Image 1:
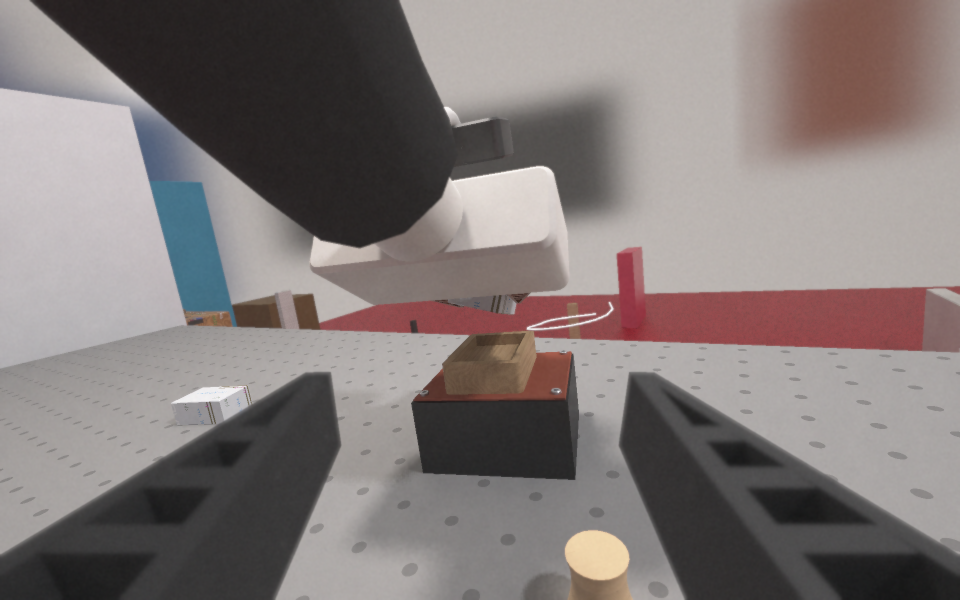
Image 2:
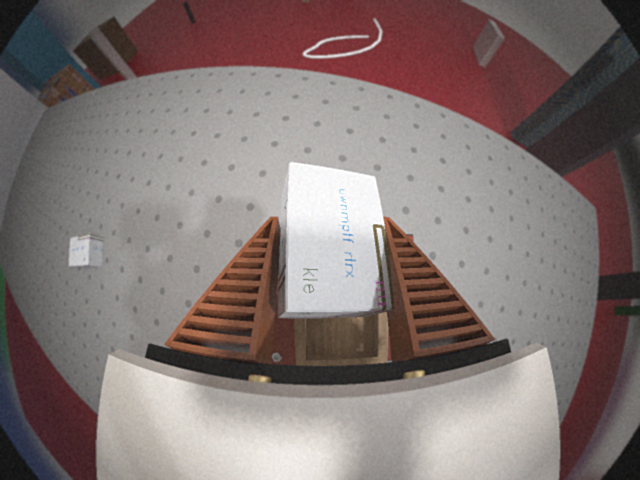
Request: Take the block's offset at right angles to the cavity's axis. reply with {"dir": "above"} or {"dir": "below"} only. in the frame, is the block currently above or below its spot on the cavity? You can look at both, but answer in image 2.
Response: {"dir": "above"}

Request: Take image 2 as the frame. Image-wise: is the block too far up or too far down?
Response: Too far up

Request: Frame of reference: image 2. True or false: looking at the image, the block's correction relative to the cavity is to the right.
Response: True

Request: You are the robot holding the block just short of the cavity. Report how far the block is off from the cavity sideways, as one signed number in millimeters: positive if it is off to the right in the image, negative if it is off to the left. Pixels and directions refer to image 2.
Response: -10.4 mm

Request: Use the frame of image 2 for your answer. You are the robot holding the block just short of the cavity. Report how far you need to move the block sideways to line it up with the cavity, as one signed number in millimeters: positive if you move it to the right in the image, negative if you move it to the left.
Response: +10.4 mm

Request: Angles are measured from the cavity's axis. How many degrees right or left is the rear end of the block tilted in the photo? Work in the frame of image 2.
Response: 15.5° right.

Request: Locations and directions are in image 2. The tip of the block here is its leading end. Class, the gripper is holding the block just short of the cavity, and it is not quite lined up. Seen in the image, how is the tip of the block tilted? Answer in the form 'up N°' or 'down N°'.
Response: down 14.5°

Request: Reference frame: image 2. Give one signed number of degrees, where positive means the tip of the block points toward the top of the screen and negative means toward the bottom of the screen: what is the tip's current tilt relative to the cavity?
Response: -14.5
